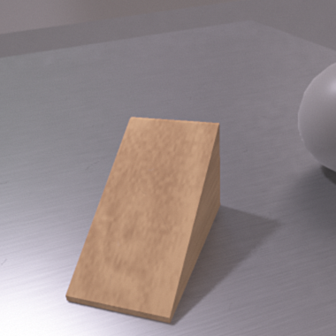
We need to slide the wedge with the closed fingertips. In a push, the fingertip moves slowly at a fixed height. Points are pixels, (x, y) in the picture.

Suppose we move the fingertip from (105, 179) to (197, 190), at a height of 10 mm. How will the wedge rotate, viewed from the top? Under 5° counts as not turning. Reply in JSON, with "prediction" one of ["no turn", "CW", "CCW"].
{"prediction": "CW"}
